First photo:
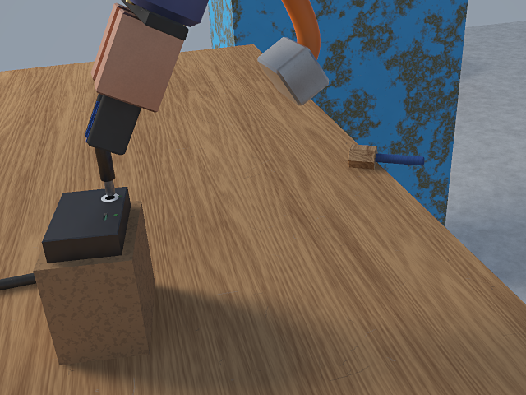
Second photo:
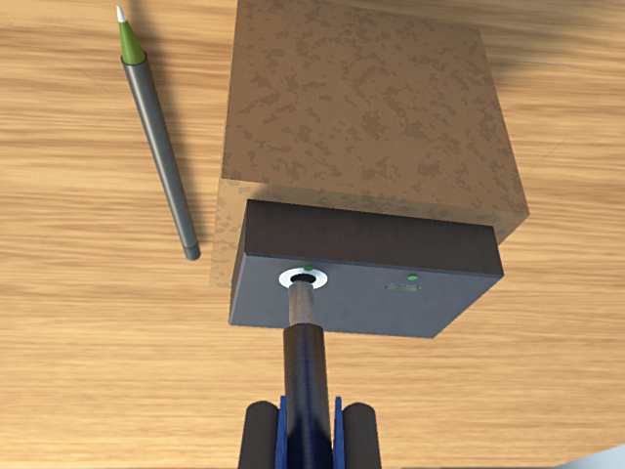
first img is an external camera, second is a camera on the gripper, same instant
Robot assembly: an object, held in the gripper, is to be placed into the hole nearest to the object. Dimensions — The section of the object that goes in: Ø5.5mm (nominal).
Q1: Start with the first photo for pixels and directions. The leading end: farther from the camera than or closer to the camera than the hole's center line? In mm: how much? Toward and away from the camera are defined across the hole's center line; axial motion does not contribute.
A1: farther, 0.5 mm
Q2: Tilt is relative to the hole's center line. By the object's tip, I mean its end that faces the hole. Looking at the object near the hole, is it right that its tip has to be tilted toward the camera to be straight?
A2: Yes
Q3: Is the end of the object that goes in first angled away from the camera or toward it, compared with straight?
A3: away
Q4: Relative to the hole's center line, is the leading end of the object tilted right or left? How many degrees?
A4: left, 0.2 deg
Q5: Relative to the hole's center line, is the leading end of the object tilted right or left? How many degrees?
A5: left, 0.2 deg
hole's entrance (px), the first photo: (110, 197)
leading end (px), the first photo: (111, 194)
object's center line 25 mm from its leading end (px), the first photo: (103, 156)
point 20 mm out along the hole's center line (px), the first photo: (104, 167)
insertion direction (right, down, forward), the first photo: [0.05, 0.89, 0.46]
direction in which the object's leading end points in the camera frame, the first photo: [0.04, 0.87, 0.49]
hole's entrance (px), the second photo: (303, 279)
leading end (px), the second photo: (300, 284)
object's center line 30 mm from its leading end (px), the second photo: (308, 426)
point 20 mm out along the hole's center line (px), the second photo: (303, 367)
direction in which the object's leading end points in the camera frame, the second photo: [-0.06, -0.85, 0.52]
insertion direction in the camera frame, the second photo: [-0.02, -0.85, 0.52]
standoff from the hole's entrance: 1.6 mm
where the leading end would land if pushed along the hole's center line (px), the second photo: (300, 277)
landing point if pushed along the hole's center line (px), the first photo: (111, 197)
